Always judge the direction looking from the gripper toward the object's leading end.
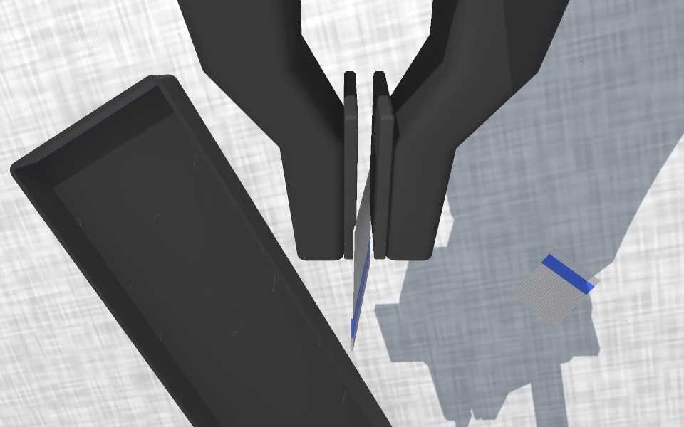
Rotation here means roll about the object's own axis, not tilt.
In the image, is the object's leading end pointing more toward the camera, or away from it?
Away
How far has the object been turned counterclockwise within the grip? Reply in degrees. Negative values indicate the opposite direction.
-10
